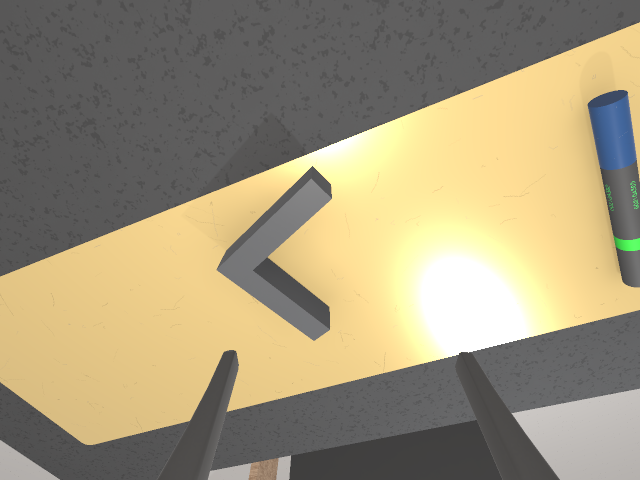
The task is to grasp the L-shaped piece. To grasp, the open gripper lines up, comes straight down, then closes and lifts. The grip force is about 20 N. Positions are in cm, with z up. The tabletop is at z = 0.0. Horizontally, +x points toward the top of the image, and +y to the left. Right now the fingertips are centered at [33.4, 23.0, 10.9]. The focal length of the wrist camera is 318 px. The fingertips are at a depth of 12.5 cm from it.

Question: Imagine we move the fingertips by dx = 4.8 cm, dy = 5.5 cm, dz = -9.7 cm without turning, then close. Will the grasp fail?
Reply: Yes.

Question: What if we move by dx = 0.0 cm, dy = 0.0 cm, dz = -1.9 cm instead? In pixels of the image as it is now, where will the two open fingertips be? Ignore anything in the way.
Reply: [247, 323] and [440, 324]

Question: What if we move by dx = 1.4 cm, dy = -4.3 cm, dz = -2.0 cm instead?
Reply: [345, 297] and [548, 298]

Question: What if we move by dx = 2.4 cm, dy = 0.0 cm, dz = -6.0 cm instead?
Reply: [258, 233] and [424, 233]

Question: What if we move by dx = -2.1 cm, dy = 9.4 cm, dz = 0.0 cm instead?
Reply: [24, 390] and [225, 392]
